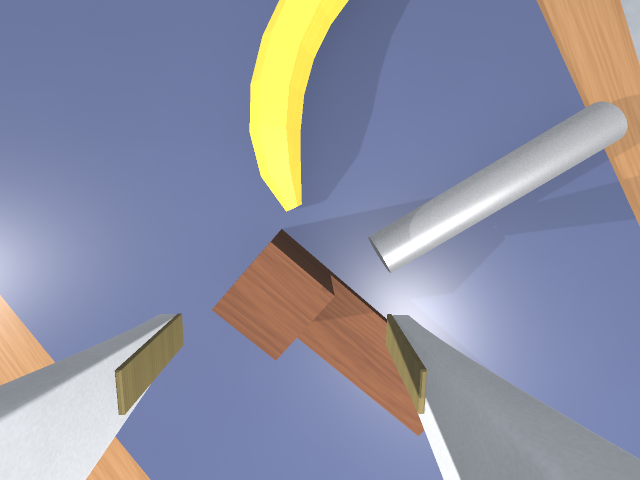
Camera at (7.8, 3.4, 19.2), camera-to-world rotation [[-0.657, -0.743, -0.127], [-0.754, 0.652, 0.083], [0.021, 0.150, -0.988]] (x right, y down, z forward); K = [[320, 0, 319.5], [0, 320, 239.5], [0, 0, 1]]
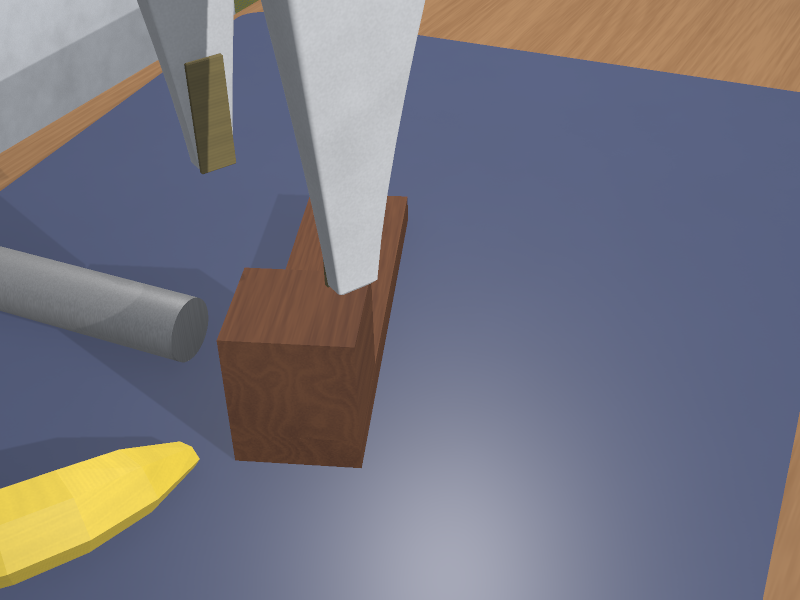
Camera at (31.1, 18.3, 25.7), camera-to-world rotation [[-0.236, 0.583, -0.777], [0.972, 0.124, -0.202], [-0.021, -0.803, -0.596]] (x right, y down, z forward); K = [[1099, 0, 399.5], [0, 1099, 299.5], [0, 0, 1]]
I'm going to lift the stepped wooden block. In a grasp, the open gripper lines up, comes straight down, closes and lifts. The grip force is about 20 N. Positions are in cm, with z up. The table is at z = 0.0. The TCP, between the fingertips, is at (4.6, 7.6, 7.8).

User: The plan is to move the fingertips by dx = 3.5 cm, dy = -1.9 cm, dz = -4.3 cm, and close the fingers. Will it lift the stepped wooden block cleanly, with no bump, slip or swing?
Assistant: No.

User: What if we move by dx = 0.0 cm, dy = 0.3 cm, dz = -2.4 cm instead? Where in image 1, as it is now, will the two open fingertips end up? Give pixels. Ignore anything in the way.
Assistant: (199, 310) and (369, 311)

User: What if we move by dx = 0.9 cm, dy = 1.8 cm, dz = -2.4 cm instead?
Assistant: (161, 316) and (330, 316)
